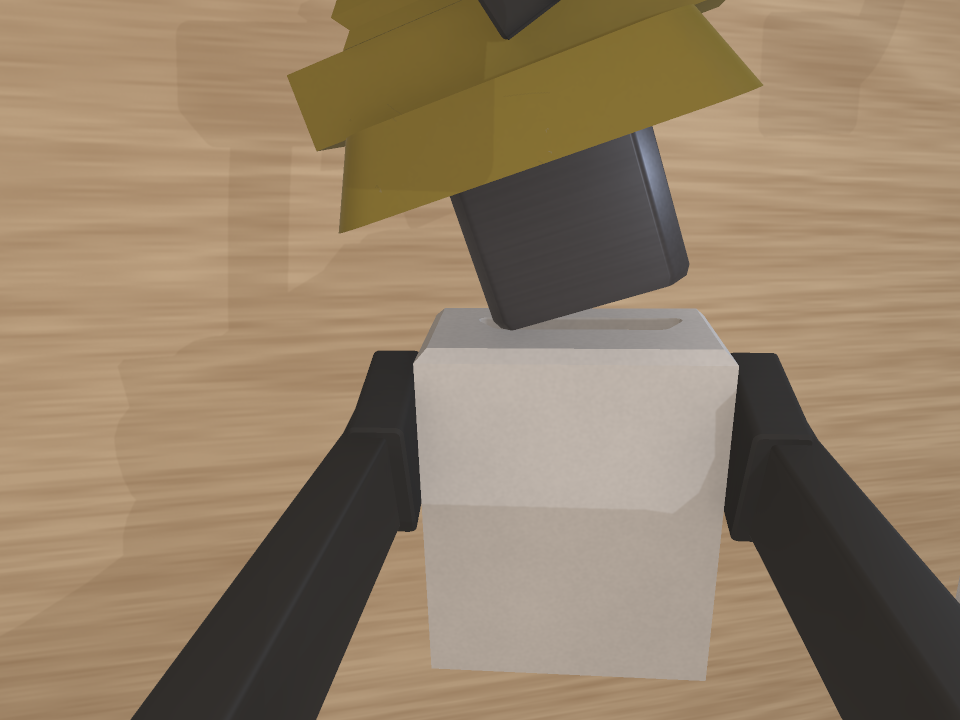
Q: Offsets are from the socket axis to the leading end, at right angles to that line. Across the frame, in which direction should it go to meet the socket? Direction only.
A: left
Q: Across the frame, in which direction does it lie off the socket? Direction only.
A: right
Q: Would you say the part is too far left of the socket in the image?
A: No
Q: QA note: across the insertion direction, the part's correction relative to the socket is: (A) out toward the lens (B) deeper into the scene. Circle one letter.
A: B
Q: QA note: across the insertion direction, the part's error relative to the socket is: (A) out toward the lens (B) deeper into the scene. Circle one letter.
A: A
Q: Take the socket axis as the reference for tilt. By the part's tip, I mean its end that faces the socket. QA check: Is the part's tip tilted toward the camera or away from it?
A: The tip is tilted 2° toward the camera.
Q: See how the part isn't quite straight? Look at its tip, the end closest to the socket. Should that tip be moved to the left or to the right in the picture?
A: Left
